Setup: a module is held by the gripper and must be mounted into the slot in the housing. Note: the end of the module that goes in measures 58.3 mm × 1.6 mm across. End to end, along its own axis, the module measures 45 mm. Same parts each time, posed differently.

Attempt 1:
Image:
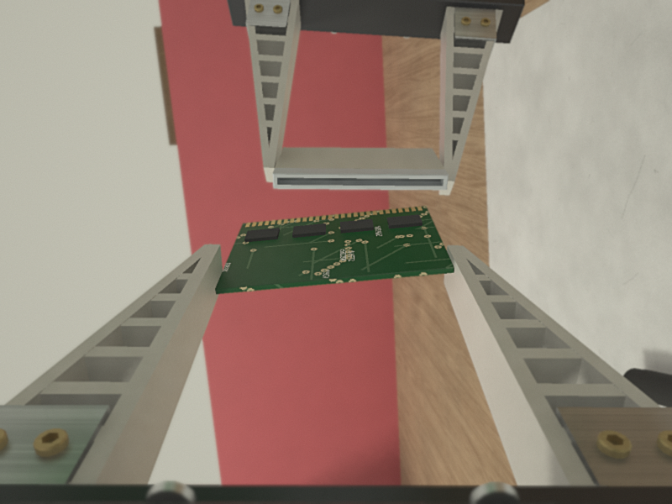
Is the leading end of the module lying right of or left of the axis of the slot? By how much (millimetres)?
left, 9.2 mm
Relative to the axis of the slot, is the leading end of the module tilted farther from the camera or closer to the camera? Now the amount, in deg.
0°
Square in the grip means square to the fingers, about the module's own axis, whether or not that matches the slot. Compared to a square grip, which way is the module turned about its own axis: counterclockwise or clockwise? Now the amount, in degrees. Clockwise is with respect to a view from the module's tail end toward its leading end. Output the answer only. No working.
counterclockwise, 6°
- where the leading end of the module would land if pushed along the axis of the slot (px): (335, 190)

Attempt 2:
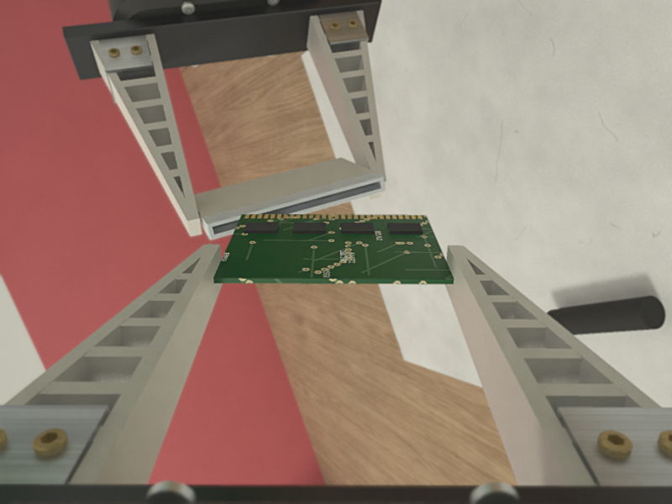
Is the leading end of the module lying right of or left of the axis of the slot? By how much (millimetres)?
right, 6.9 mm
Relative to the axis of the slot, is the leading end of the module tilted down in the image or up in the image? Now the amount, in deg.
up, 4°
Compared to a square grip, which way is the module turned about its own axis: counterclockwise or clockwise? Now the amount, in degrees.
0°
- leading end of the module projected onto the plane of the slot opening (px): (320, 207)

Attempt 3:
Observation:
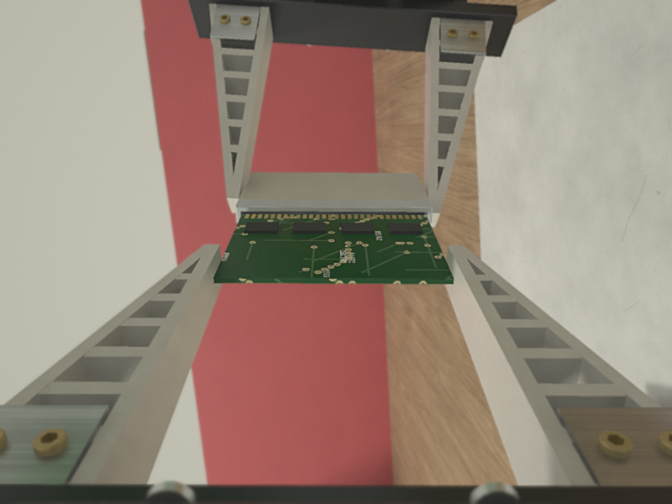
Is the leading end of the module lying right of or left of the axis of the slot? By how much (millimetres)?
0.0 mm
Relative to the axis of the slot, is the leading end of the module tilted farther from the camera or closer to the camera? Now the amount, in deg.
0°
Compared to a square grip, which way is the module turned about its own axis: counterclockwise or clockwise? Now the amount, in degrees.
0°
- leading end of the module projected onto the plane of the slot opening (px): (334, 215)

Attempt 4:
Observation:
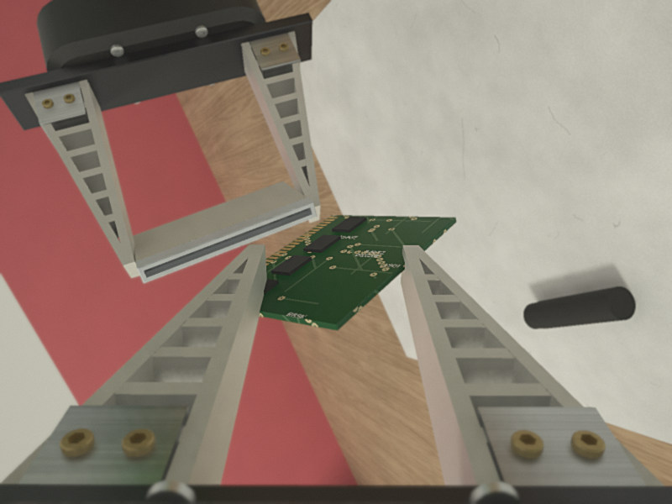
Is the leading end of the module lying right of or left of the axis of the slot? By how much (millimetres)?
right, 8.4 mm
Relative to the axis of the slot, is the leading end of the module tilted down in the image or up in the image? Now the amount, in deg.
down, 8°
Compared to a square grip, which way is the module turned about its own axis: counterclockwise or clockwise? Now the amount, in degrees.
counterclockwise, 22°
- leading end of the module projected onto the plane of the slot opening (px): (255, 231)

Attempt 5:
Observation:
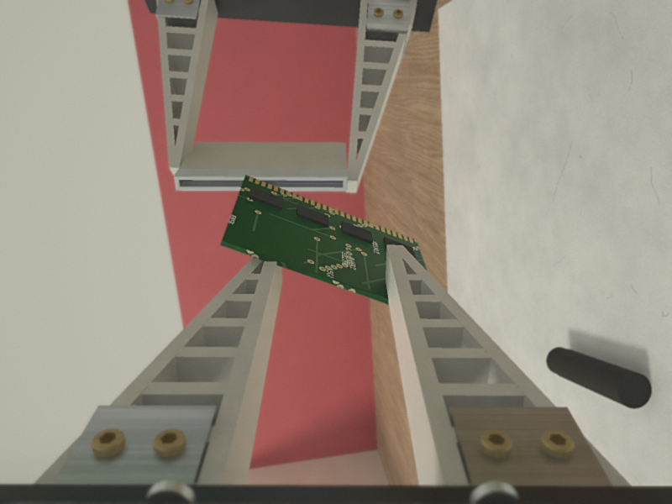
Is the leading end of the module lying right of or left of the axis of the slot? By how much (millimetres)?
right, 25.2 mm
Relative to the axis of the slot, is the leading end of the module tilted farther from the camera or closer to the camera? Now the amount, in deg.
farther, 2°
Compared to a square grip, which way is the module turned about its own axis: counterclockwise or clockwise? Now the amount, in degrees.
clockwise, 23°
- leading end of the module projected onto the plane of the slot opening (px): (333, 176)

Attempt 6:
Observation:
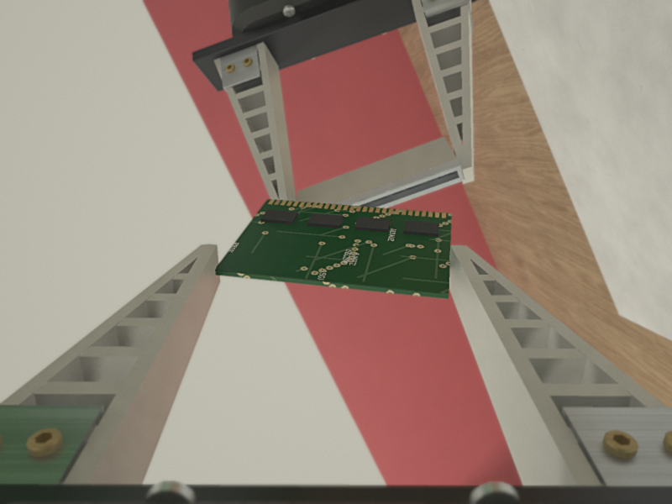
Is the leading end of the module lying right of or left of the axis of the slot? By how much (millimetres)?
left, 5.6 mm
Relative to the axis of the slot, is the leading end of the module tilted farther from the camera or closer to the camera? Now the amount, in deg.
closer, 4°
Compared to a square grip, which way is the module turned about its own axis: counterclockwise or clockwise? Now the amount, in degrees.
counterclockwise, 1°
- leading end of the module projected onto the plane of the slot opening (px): (357, 191)

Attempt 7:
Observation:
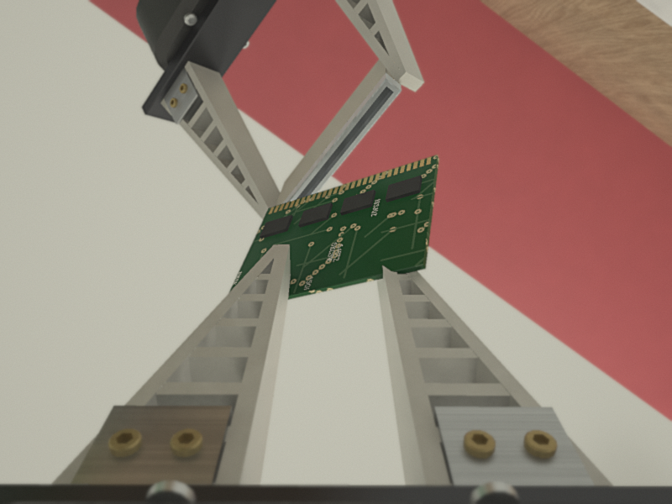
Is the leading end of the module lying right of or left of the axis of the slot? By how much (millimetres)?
right, 6.7 mm
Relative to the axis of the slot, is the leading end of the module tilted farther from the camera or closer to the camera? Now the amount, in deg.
closer, 13°
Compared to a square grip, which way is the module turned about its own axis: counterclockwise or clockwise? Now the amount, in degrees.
counterclockwise, 28°
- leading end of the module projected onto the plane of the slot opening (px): (348, 177)

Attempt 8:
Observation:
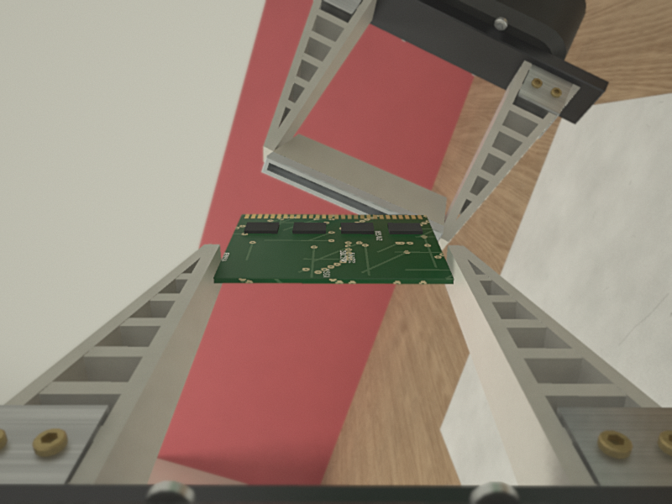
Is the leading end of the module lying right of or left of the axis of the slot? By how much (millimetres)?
left, 3.9 mm
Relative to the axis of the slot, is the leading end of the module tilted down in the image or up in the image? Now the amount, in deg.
up, 1°
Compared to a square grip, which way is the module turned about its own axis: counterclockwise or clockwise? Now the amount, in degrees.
0°
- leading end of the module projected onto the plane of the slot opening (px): (339, 209)
